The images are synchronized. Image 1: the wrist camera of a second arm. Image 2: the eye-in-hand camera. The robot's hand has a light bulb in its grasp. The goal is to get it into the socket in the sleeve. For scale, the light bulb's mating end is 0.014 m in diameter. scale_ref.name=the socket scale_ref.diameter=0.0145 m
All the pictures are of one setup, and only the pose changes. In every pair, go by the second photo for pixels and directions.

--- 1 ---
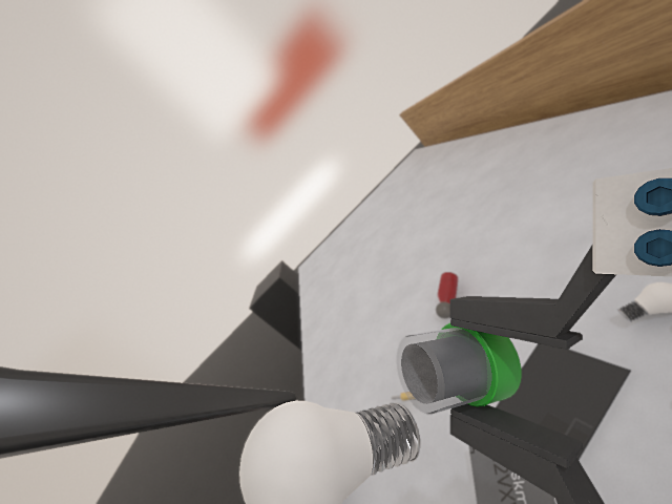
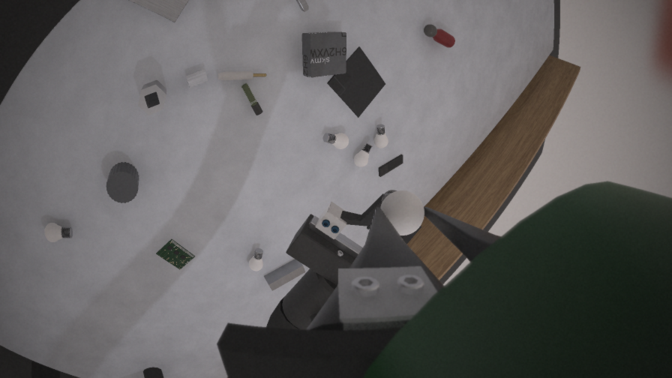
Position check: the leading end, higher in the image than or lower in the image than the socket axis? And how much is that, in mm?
11 mm higher
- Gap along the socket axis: 3 mm

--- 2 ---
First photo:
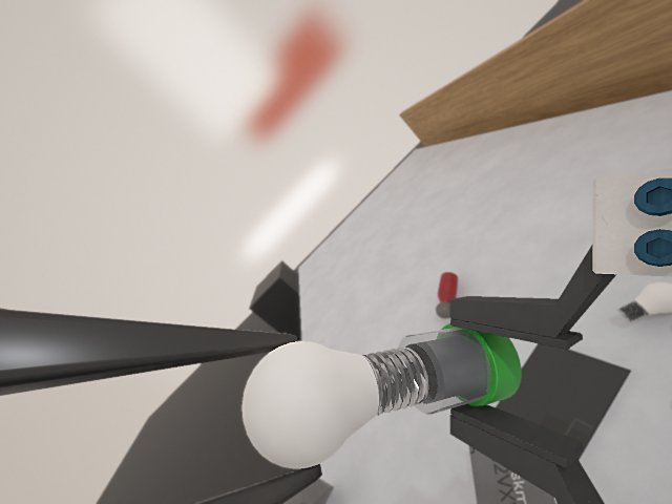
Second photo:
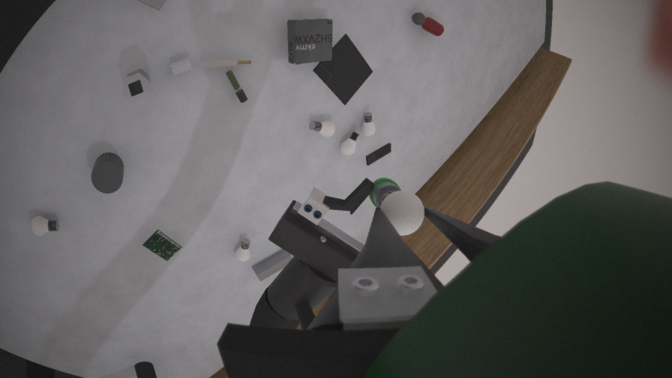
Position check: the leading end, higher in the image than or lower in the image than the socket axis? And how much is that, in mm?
0 mm
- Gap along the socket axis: 2 mm
